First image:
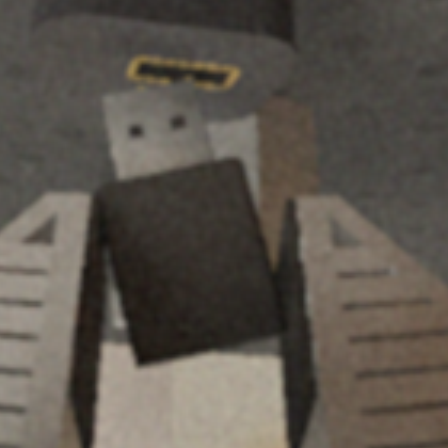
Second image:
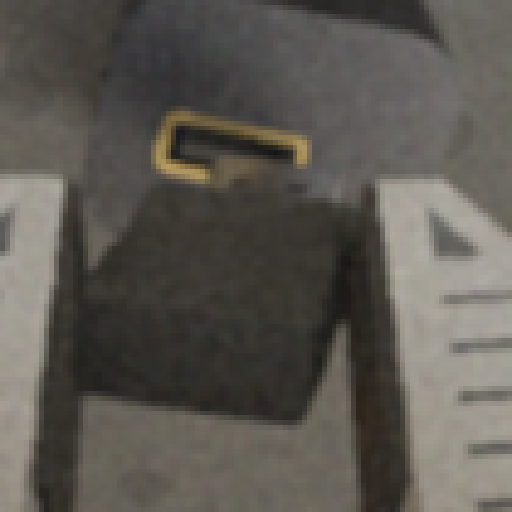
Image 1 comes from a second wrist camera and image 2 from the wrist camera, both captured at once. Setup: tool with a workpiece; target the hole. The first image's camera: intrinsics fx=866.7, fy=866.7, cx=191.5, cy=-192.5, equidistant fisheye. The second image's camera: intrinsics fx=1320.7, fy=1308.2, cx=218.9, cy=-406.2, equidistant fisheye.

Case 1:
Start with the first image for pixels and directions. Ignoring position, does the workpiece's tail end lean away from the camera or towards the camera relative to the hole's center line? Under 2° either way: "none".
away
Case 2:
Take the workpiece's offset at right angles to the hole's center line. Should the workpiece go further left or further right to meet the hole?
right
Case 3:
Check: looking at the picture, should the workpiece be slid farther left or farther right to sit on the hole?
Farther right
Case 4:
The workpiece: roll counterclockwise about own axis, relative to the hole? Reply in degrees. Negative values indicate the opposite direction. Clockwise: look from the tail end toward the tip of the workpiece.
13
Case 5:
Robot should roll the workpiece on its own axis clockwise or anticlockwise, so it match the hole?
clockwise
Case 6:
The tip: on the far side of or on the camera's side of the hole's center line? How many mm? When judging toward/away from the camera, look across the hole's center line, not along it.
camera's side, 1.2 mm
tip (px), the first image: (147, 92)
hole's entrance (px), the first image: (182, 73)
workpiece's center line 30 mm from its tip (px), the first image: (203, 317)
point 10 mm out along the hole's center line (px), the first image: (182, 143)
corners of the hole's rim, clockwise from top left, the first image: (139, 59), (234, 70), (223, 86), (131, 76)
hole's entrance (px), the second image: (231, 154)
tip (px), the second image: (279, 182)
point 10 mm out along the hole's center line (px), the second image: (233, 202)
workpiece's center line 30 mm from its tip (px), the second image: (202, 334)
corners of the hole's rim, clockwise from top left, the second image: (174, 117), (302, 145), (288, 189), (161, 162)
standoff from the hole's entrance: 3.4 mm
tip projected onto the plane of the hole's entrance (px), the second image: (278, 166)
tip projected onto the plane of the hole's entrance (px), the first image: (148, 68)
